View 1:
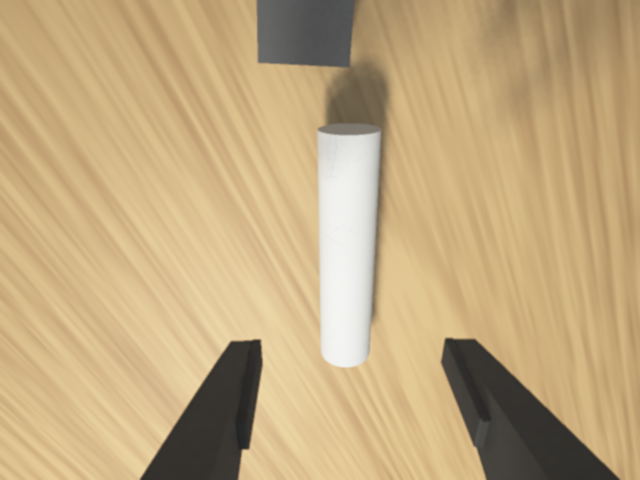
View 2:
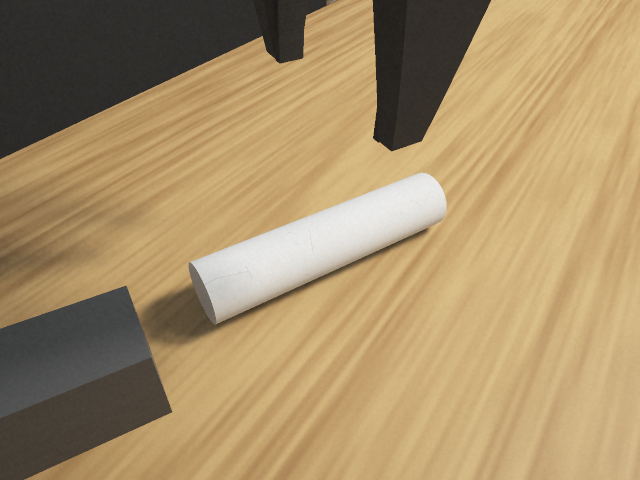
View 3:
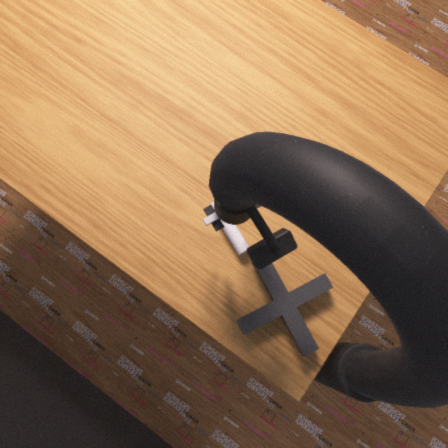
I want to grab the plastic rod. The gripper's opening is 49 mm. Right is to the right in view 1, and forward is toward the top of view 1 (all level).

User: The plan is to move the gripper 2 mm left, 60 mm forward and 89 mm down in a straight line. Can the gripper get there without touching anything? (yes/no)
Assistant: no
